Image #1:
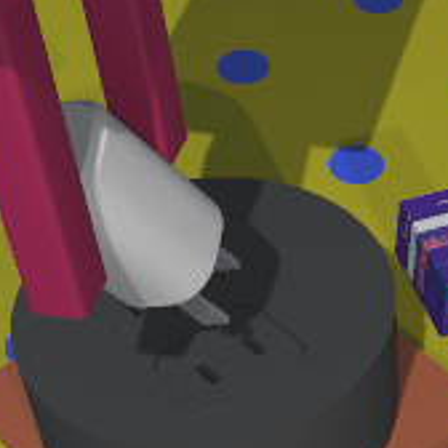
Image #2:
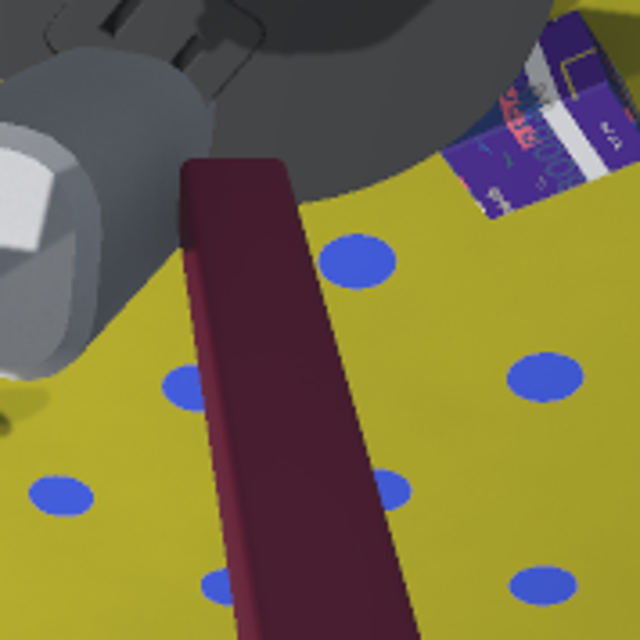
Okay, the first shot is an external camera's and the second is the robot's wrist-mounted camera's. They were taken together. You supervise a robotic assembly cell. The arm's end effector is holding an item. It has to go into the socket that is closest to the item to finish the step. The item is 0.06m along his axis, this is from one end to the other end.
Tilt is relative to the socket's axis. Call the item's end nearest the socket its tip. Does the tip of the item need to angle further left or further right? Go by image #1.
Further left

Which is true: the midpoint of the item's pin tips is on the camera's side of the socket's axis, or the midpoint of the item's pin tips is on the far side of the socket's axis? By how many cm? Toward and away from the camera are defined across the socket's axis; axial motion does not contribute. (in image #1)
0.04 cm to the far side

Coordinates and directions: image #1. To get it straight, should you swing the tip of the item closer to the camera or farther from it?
closer

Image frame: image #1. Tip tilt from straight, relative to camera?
13° away from the camera.

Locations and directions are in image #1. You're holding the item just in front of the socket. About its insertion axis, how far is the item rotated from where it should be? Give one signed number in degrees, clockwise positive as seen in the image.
-34°

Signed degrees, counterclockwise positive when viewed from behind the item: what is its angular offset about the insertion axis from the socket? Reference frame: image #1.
+34

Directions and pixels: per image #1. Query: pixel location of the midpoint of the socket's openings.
(230, 356)

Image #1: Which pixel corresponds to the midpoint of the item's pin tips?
(223, 294)

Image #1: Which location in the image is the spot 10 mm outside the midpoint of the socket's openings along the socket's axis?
(225, 325)

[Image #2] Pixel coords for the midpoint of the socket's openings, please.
(154, 35)

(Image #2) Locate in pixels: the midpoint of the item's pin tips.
(165, 112)

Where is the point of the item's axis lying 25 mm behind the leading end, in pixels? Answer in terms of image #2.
(103, 158)

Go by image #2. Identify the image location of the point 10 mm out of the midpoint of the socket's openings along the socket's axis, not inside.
(158, 73)

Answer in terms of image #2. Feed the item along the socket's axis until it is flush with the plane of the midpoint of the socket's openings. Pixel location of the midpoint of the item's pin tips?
(158, 38)

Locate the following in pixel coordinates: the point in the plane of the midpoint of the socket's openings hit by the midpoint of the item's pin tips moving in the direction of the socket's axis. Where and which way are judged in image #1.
(232, 355)
